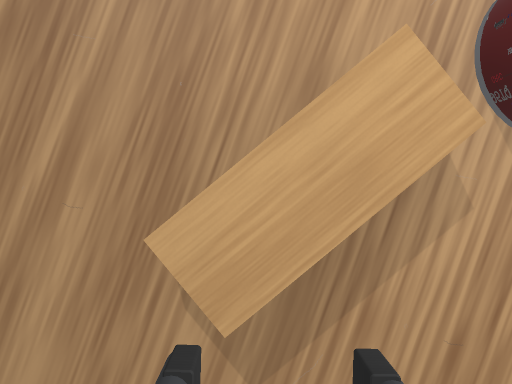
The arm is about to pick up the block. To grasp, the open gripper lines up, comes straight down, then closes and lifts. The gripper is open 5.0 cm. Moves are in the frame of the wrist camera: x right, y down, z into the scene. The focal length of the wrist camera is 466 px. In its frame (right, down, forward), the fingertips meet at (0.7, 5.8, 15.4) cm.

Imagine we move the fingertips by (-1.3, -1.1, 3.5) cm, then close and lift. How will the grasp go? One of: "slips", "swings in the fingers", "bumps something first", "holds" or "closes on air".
slips

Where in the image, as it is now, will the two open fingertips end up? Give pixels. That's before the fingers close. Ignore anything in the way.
(178, 309) and (301, 311)
